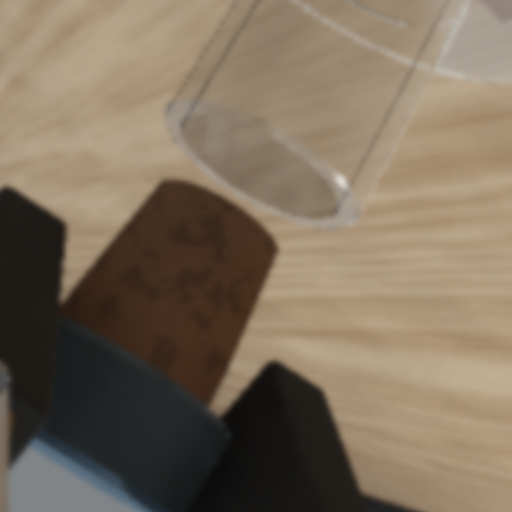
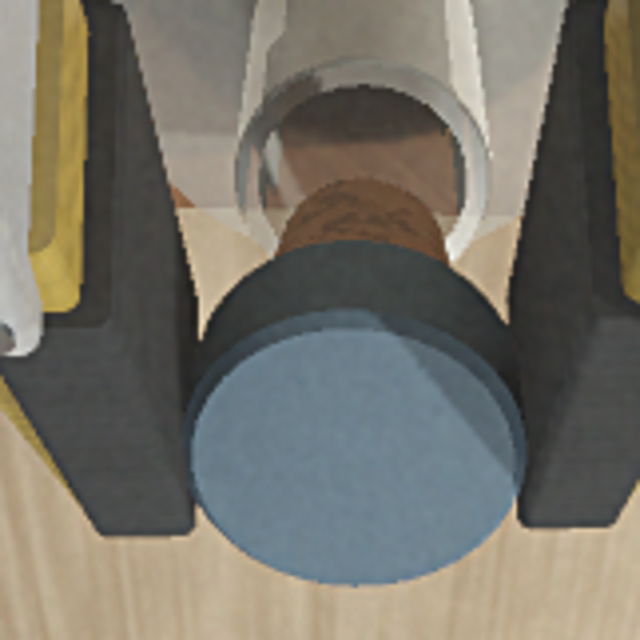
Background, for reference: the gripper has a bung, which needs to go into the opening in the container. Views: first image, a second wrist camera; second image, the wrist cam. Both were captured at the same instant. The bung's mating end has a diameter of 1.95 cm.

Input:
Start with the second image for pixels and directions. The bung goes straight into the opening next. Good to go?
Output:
No. Shift the bung 3.6 mm toward the camera. Then slide it straight in.
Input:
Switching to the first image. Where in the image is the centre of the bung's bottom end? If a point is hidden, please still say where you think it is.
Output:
(217, 219)
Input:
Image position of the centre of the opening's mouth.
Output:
(258, 169)
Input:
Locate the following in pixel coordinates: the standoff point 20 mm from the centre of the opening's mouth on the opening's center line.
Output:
(170, 320)
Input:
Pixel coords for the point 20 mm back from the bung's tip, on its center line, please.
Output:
(127, 368)
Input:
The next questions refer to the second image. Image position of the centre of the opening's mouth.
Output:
(363, 186)
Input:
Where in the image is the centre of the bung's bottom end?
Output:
(363, 255)
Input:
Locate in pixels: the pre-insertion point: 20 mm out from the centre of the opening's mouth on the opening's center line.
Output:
(363, 303)
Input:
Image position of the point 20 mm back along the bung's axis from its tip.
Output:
(357, 377)
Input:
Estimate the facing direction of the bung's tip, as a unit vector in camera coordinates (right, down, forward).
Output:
[0.01, -0.69, 0.72]
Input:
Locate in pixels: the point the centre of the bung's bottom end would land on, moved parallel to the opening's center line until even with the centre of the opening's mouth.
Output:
(363, 219)
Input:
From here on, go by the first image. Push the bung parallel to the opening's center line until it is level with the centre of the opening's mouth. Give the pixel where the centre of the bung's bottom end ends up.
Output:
(245, 173)
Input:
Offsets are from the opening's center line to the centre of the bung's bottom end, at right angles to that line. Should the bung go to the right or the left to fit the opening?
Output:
It should go to the right.
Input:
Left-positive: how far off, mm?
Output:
1.1 mm
